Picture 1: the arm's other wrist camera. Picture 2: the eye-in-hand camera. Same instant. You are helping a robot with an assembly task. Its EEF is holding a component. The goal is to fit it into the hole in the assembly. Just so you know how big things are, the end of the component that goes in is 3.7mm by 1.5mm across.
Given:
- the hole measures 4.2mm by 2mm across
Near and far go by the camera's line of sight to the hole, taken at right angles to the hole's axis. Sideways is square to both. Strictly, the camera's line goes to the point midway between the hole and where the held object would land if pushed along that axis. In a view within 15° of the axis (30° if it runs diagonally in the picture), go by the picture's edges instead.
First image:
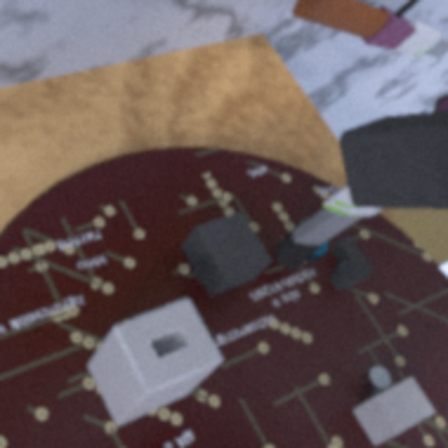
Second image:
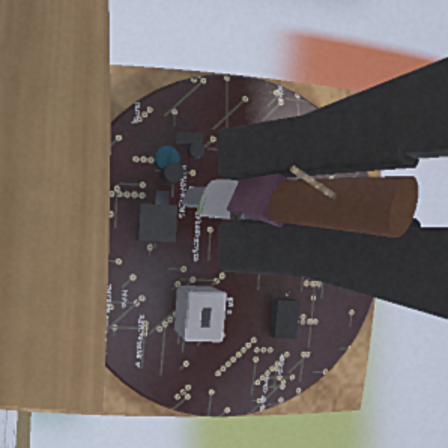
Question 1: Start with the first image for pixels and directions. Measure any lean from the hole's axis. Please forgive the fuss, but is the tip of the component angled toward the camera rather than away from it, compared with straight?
No
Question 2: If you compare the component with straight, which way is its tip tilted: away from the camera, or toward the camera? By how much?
Away from the camera, 6 degrees
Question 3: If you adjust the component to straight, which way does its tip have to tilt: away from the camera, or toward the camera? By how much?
Toward the camera, 6 degrees
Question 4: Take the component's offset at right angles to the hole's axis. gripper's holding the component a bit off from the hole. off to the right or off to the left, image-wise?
to the right
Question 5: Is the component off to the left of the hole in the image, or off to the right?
It's off to the right.
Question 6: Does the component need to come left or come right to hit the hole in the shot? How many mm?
Left, 3 mm
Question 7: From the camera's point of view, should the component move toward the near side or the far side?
Toward the near side.
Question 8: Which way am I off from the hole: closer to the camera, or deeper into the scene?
Deeper into the scene.
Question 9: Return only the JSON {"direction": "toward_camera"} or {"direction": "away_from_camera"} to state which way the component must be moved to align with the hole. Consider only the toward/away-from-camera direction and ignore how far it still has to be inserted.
{"direction": "toward_camera"}
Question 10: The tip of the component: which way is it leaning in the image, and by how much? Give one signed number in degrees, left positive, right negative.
6°
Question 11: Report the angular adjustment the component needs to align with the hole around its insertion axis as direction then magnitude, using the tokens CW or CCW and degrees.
CCW 23
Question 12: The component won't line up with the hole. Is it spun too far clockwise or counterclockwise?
It's spun 23° too far clockwise.
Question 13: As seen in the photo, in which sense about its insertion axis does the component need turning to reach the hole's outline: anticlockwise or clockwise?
anticlockwise
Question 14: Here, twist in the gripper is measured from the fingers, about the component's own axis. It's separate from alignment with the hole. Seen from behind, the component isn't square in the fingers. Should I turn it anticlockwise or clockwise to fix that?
anticlockwise
